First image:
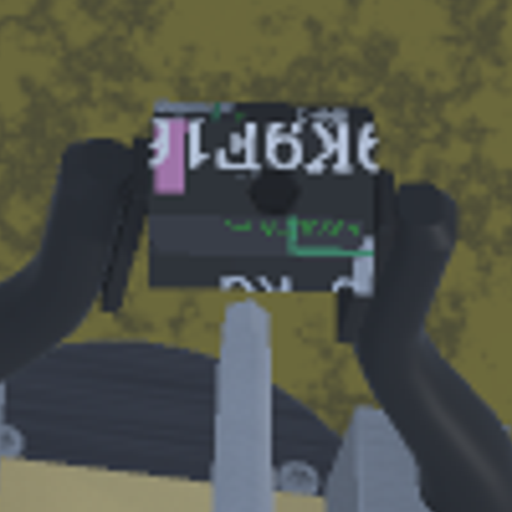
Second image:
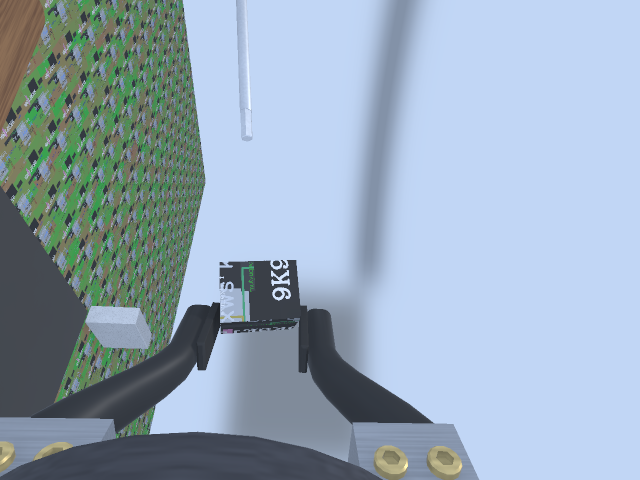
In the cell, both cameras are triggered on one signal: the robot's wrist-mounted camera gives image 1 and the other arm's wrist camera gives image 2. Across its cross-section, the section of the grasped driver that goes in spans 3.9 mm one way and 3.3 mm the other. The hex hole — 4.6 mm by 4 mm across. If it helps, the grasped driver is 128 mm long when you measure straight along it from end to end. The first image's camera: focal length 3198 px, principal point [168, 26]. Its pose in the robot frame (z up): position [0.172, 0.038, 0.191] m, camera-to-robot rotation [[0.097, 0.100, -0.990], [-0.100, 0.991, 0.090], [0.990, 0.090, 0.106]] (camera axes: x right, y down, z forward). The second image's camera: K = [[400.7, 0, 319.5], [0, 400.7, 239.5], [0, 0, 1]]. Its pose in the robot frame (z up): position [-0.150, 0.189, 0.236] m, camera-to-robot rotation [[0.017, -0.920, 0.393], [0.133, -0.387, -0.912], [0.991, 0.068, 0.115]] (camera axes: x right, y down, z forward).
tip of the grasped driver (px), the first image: [245, 321]
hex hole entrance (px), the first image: [273, 192]
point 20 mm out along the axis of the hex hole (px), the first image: [274, 225]
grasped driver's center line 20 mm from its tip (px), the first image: [244, 391]
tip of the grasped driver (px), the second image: [246, 138]
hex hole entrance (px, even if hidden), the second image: [259, 271]
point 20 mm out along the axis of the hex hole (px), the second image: [256, 209]
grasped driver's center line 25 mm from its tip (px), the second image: [244, 74]
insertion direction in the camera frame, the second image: [0.11, 0.92, -0.38]
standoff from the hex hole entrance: 43.3 mm
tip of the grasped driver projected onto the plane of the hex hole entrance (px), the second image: [253, 267]
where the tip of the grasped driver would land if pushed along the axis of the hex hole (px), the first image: [247, 236]
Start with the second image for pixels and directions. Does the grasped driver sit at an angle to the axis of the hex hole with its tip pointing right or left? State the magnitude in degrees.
0.4 degrees left
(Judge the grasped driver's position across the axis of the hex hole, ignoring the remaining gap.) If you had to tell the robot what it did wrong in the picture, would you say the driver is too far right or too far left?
I'd say it's too far left.
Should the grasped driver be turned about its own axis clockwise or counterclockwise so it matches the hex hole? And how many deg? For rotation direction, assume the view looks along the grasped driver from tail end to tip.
Unclear from this view: somewhere between 44.0 degrees clockwise and 15.0 degrees clockwise. I'd look again from closer, or from another side.
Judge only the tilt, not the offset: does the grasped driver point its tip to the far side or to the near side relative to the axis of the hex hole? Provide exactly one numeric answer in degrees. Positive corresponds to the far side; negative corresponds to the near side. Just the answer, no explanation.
4.0
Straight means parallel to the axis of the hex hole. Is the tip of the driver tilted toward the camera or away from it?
away
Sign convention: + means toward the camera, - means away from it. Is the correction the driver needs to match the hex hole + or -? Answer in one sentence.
The correction is -.
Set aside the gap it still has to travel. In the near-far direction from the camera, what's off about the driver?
It's too near the camera.
